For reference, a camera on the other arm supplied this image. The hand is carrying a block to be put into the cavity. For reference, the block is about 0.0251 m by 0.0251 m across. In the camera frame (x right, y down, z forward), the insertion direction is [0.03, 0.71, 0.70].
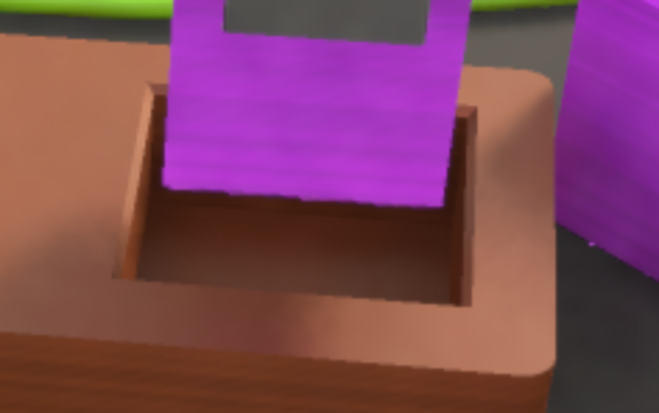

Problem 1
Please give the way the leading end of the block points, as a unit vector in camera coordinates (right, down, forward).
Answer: [0.03, 0.71, 0.70]
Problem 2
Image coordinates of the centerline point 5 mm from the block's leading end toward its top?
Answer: [313, 81]
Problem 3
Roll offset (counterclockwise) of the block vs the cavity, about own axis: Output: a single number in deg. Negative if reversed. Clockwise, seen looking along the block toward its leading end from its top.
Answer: 0
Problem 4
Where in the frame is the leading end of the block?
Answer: [308, 127]
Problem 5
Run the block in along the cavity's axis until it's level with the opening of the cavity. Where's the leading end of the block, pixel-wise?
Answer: [300, 206]
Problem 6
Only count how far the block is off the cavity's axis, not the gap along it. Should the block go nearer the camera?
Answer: No
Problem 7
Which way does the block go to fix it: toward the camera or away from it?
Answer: Away from the camera, 2.9 mm.
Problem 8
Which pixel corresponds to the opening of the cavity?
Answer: [300, 189]
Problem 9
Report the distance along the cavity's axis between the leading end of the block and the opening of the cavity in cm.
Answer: 0.91 cm
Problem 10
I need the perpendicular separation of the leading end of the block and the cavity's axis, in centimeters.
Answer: 0.29 cm
